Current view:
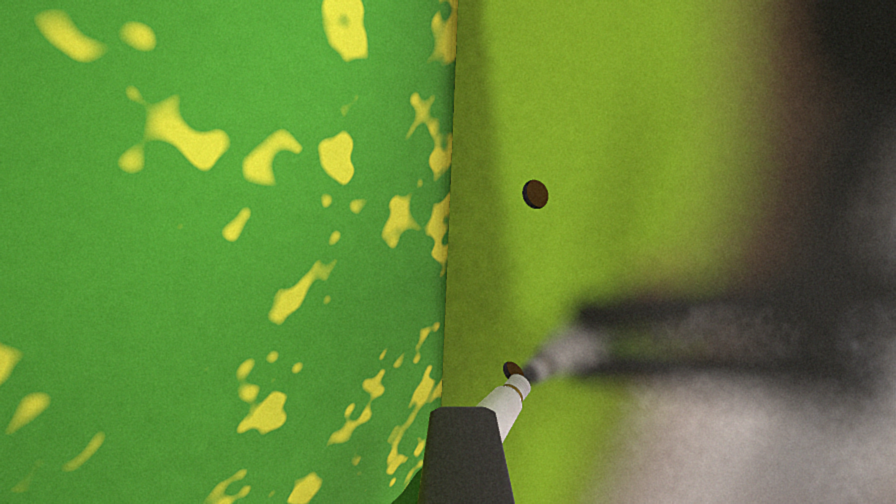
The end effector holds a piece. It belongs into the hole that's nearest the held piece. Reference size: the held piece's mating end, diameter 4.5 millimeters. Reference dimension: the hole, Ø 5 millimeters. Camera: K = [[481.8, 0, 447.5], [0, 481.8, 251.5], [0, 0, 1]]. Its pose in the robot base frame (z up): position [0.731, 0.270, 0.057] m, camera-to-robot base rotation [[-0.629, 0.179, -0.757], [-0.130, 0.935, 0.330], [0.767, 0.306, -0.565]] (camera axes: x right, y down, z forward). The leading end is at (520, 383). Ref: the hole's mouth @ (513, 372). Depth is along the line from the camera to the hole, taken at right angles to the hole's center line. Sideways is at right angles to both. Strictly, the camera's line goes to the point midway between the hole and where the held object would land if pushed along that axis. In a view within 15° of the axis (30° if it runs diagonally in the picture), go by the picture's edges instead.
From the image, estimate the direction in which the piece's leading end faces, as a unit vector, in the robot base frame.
[-0.97, -0.22, -0.08]
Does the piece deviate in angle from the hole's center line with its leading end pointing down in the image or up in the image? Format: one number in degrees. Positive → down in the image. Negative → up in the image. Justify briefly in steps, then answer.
Leading end at (520, 383)
10 mm back along its center line: (493, 417)
If it were straight, that would be at (490, 412)
The difference has a component of 6.0 px down in the image
At about 5.86 px/mm, that's 6.0 / 5.86 = 1.0 mm
Its rear end leans asin(1.0 / 10) = 6° that way, so its leading end points up in the image
=> -6
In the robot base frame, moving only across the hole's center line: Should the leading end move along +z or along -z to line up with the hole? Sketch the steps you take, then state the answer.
Move down in the image ≈ -2.5 mm, along [-0.07, 0.49, 0.87]
Move farther from the camera ≈ 1.4 mm, along [-0.13, 0.86, -0.49]
z: -2.5 × 0.87 + 1.4 × -0.49 = -2.9 mm
=> -z
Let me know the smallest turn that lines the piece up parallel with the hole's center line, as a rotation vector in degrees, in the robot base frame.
[-1, 4, -4]
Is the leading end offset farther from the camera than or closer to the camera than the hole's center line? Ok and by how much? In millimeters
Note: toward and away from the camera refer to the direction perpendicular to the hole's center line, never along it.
Closer, 1.4 mm
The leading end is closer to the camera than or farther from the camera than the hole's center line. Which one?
Closer
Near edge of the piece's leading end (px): (526, 378)
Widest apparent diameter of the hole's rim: 26 px
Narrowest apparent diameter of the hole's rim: 17 px
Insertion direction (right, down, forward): [0.64, -0.31, 0.70]
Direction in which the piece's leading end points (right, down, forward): [0.58, -0.40, 0.71]
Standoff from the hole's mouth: 1.8 mm
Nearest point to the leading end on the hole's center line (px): (508, 377)
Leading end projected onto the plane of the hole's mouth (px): (525, 379)
